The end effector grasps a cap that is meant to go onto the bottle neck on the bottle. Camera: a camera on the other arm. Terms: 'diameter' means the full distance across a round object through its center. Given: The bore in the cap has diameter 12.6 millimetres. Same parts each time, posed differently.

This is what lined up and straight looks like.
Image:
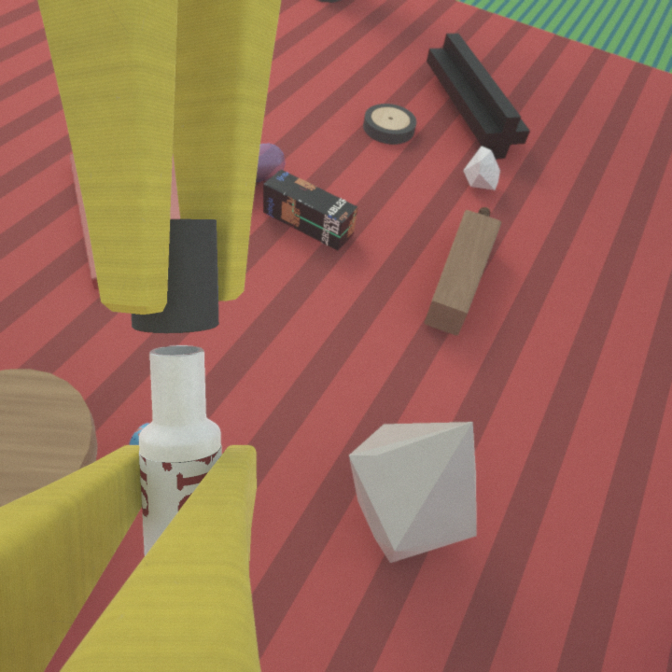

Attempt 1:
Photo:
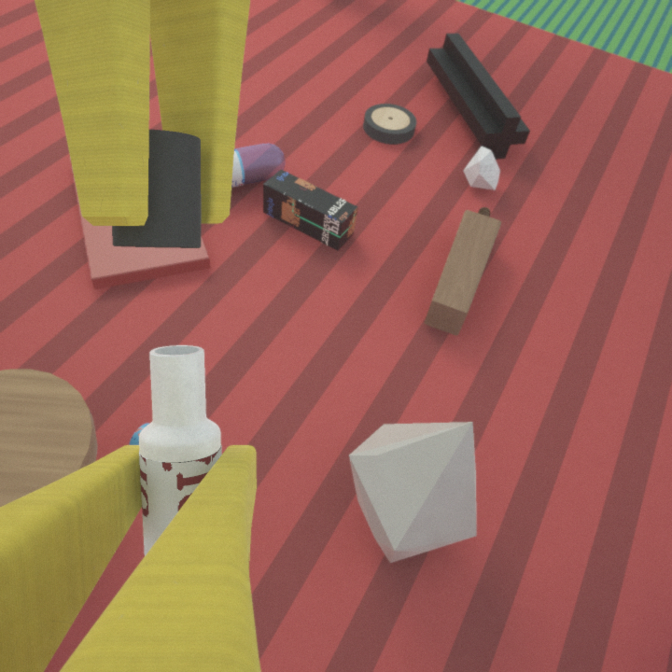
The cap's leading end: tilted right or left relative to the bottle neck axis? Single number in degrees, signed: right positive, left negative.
-1.3
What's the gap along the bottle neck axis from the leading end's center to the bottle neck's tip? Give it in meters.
0.021 m

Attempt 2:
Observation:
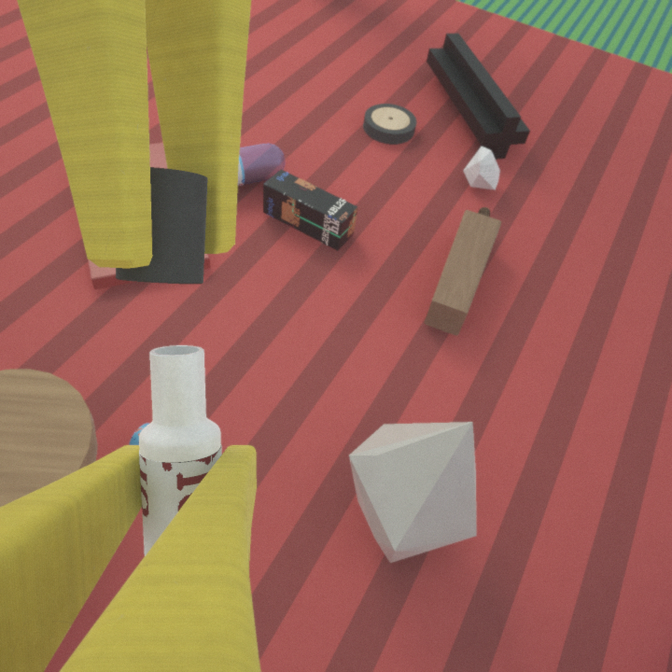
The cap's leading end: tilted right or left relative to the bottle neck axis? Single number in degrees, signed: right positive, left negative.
-4.2
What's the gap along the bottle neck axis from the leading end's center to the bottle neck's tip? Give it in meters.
0.014 m

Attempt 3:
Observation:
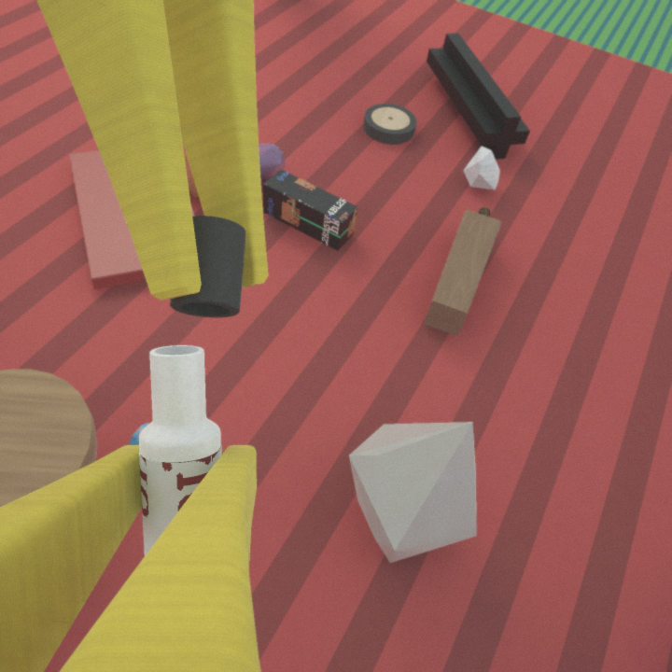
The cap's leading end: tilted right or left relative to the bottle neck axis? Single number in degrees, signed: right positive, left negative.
-7.0
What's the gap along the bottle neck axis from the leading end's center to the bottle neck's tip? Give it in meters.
0.005 m

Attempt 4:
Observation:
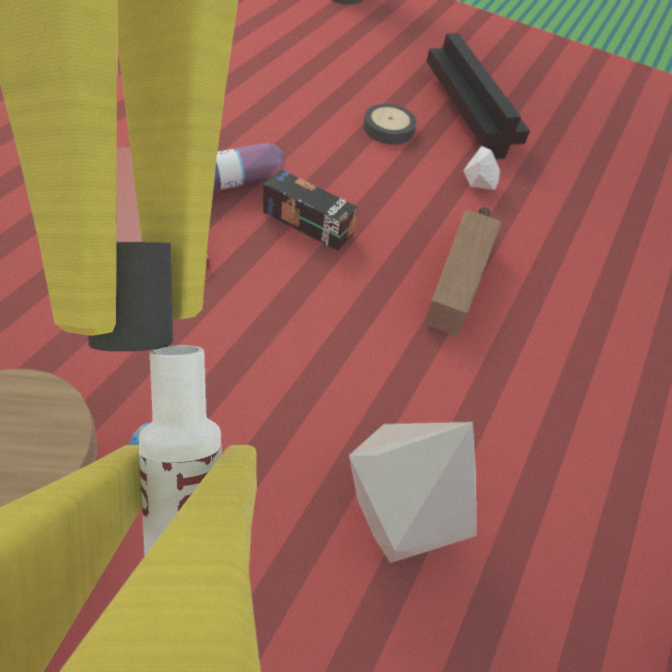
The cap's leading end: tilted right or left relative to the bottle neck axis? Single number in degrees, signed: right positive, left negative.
-0.6
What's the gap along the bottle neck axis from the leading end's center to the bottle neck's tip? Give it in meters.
0.000 m

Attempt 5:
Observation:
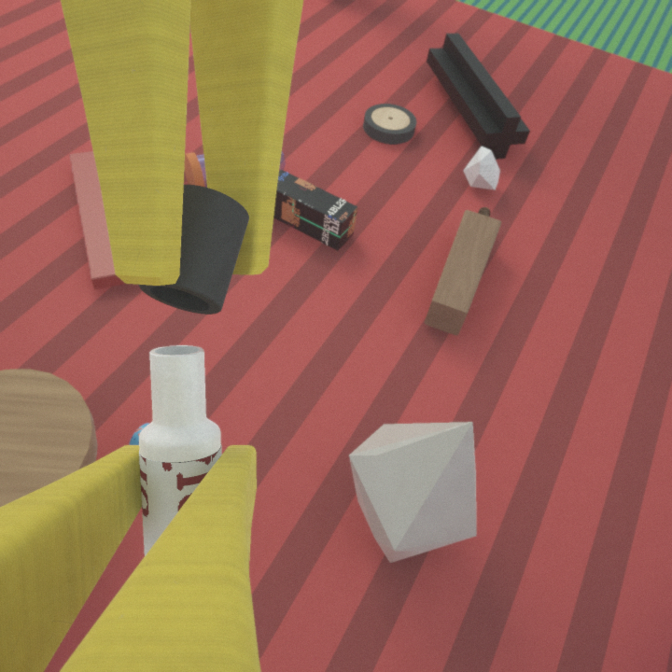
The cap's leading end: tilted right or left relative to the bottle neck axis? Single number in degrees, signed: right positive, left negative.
-18.8
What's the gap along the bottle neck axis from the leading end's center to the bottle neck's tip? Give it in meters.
0.011 m

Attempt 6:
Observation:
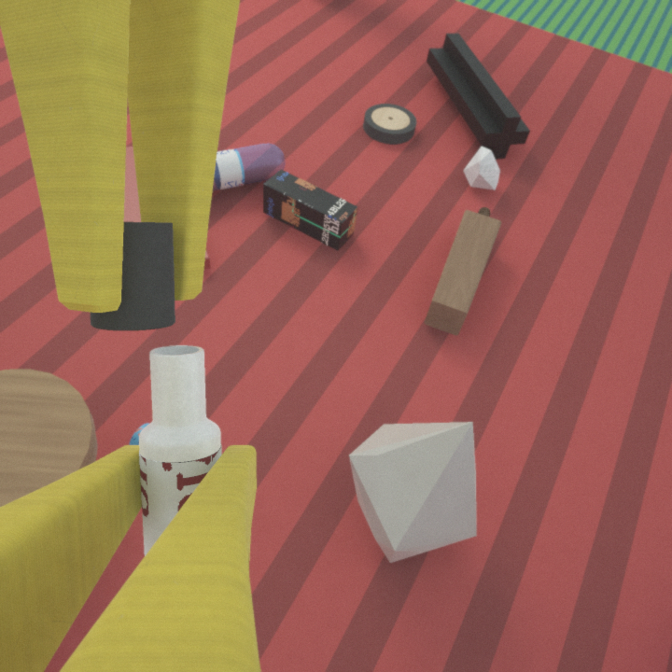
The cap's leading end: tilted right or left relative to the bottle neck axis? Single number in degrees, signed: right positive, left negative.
-0.6
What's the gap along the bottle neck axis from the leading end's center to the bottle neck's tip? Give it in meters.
0.004 m

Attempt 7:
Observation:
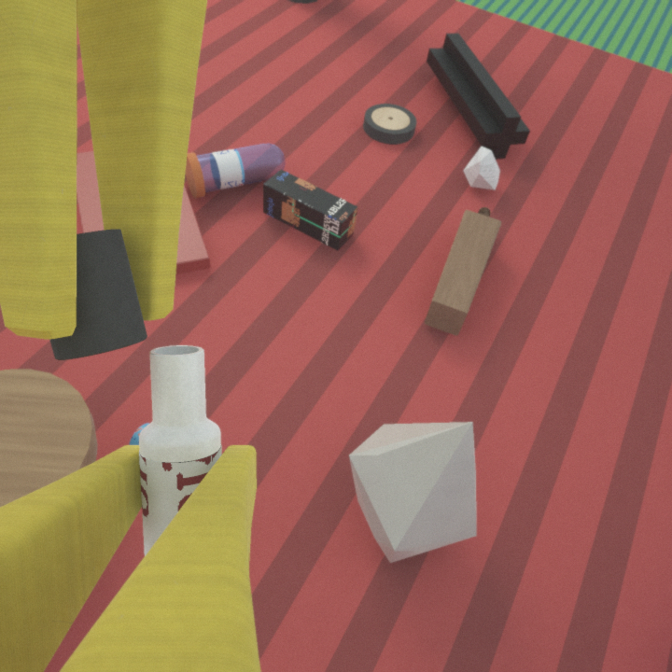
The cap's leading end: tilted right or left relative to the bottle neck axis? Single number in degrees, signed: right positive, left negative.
10.7
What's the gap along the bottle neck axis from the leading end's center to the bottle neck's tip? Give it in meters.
0.002 m
